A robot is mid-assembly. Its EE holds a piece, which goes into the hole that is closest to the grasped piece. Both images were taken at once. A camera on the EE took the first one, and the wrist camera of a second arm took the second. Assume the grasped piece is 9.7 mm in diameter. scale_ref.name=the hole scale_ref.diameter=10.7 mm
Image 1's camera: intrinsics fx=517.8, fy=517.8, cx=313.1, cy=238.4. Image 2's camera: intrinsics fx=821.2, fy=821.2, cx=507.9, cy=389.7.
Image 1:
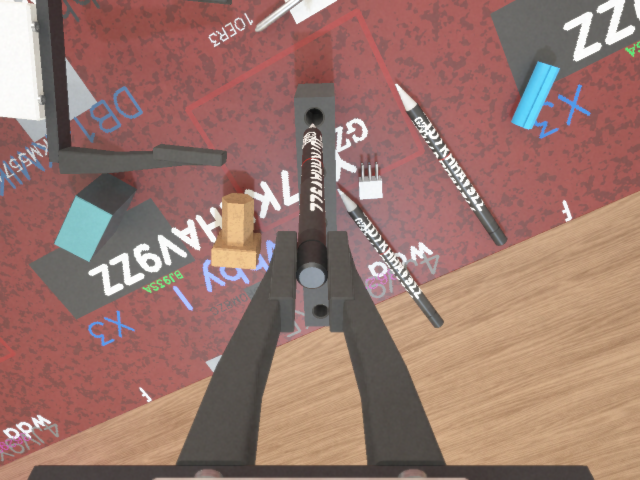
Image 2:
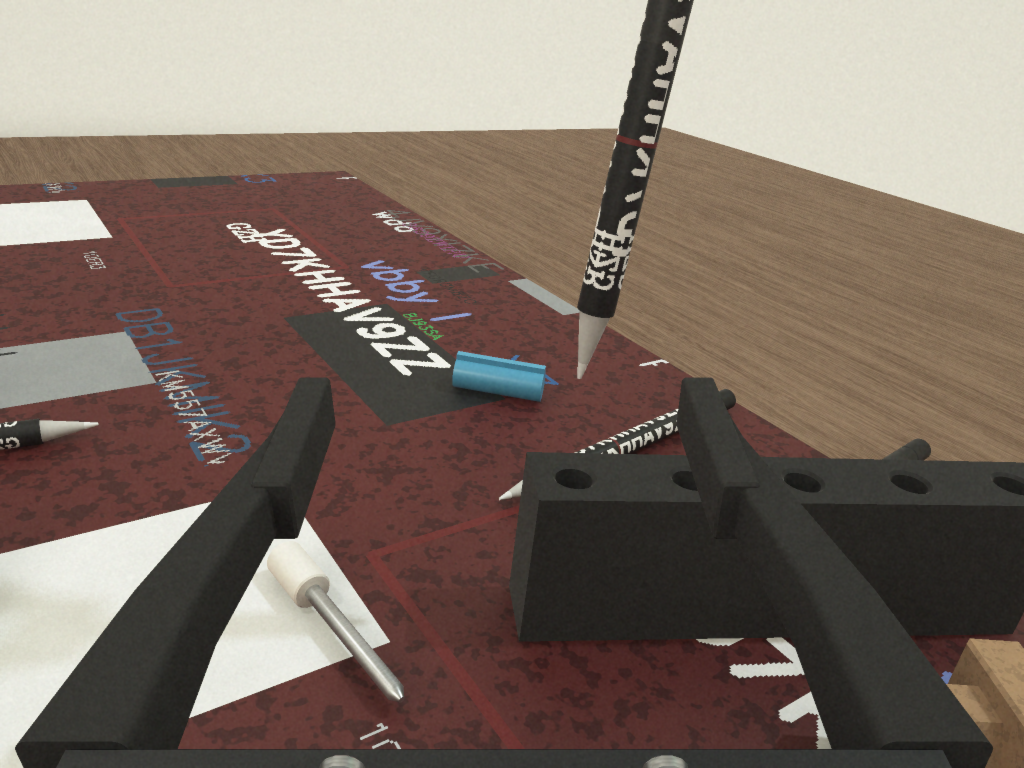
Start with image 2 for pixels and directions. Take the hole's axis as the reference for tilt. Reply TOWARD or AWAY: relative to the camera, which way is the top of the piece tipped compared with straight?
AWAY
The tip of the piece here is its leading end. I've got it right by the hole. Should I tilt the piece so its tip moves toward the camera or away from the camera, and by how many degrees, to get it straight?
Tip away from the camera, 3°
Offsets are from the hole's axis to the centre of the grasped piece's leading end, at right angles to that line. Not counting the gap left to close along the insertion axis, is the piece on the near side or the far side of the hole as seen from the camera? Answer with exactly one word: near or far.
near
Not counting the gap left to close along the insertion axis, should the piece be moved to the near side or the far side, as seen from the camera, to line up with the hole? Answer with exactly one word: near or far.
far
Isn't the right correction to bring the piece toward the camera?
No
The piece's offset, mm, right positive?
-2.9 mm
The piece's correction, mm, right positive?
2.9 mm
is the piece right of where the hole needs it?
no
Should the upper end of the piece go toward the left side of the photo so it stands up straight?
Yes
